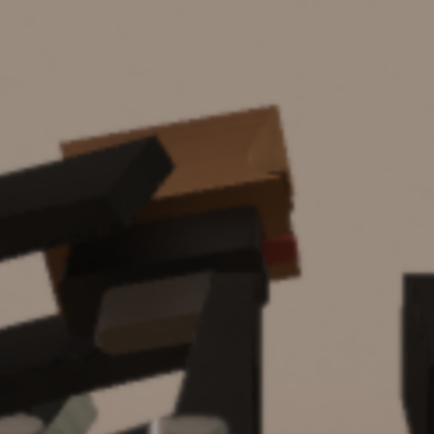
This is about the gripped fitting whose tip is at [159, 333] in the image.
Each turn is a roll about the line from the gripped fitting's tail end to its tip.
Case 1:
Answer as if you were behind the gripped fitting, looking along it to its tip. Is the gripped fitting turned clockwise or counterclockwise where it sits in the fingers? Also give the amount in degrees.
19 deg counterclockwise

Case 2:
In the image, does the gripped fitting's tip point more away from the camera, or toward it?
toward

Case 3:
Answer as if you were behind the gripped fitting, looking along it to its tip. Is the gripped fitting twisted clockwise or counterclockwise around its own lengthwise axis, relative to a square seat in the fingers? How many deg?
19 deg counterclockwise
